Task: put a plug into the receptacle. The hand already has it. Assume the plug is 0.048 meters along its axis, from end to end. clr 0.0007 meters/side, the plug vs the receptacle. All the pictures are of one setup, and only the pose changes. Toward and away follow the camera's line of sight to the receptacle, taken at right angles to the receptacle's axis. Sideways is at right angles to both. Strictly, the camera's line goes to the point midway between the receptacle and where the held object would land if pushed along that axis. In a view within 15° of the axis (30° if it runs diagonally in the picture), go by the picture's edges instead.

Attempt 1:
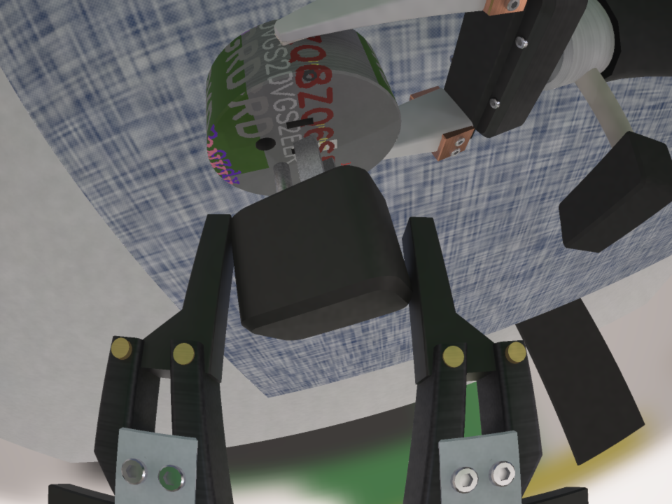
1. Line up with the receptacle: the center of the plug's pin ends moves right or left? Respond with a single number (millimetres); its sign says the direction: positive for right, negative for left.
-3
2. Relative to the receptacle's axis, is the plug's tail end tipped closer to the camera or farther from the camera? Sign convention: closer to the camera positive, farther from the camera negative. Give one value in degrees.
3
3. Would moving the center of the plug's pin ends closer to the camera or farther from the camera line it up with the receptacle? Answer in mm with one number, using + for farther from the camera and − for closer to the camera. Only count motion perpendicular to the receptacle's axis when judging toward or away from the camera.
-1

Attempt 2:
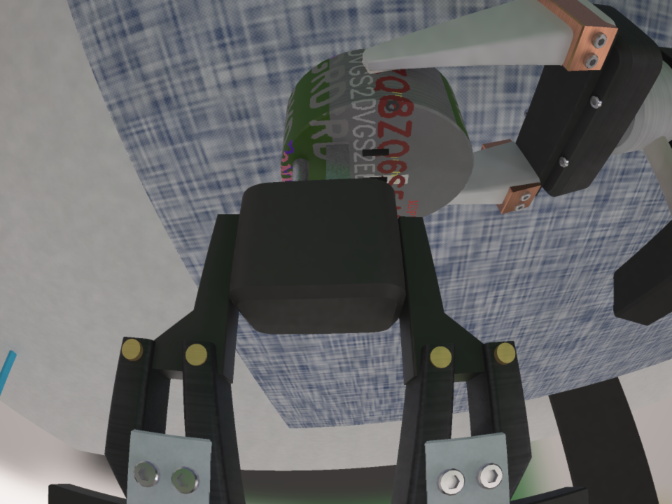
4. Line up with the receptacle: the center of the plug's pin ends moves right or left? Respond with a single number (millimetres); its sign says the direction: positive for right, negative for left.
11
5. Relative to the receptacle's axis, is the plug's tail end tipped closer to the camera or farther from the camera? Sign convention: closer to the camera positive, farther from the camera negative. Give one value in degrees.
2
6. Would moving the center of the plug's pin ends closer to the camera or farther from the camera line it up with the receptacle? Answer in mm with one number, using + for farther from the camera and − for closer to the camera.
3

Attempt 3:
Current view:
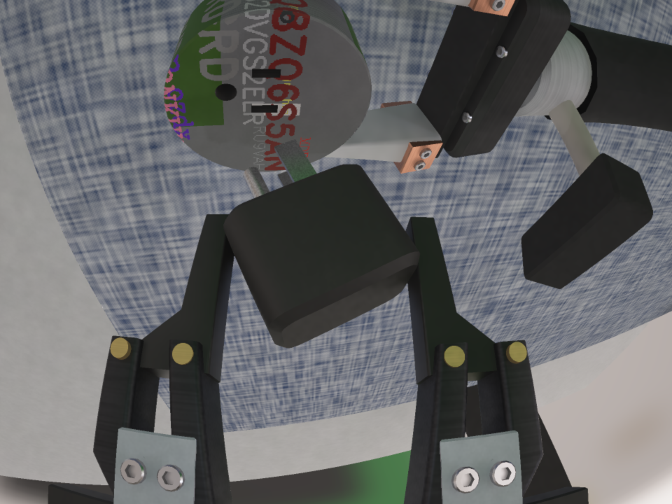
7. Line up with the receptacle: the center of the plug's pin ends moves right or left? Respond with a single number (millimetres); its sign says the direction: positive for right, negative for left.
-6
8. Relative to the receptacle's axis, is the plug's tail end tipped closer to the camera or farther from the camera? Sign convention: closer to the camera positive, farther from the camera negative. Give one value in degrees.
-1
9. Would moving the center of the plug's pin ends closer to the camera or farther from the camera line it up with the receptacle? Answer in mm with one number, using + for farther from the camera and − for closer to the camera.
-16

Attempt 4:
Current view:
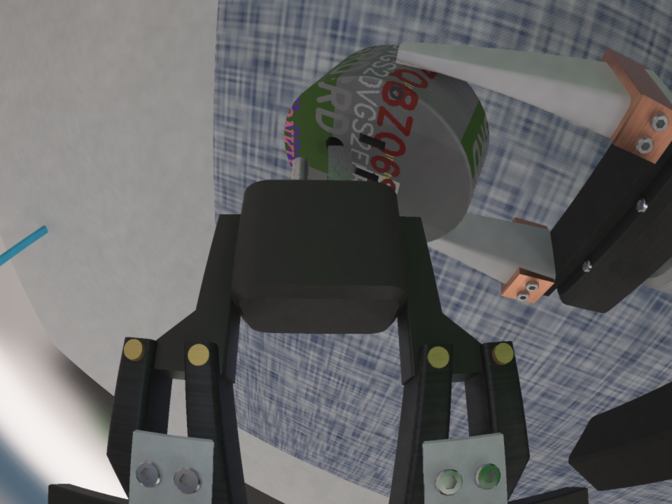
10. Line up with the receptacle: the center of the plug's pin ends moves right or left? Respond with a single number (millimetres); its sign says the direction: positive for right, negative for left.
5
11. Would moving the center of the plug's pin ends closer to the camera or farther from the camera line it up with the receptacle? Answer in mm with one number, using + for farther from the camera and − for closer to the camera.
-7
